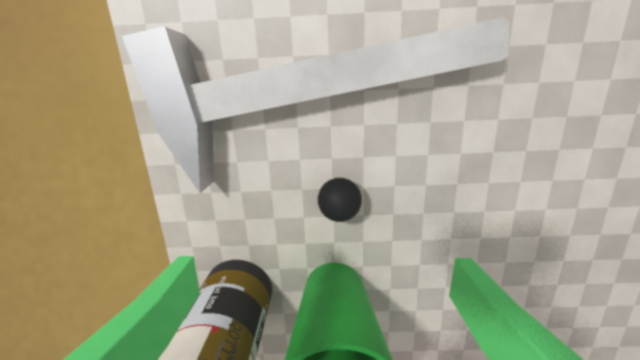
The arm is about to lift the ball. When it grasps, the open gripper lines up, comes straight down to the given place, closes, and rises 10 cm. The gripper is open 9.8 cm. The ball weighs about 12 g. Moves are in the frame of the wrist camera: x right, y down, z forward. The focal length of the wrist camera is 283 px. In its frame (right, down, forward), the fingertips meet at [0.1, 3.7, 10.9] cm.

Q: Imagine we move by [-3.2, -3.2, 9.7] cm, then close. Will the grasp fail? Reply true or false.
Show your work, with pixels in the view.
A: Open fingertips: [211, 186] and [345, 186]
Their height above the table: 2.1 cm
Way in: a finger hits the ball at [347, 203].
Answer: true

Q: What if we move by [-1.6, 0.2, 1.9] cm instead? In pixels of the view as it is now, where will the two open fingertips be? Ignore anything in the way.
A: [179, 266] and [396, 267]

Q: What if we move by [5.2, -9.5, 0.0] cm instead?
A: [331, 30] and [587, 29]
